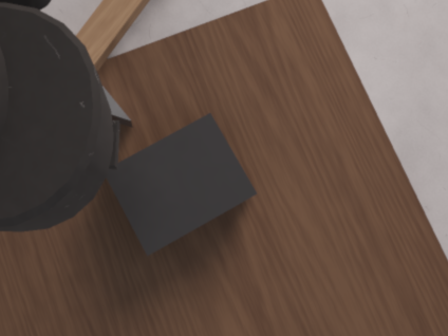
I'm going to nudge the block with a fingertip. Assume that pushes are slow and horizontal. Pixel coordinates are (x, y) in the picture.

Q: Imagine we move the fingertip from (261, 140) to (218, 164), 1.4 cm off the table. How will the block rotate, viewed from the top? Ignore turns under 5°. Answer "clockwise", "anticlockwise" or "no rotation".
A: no rotation
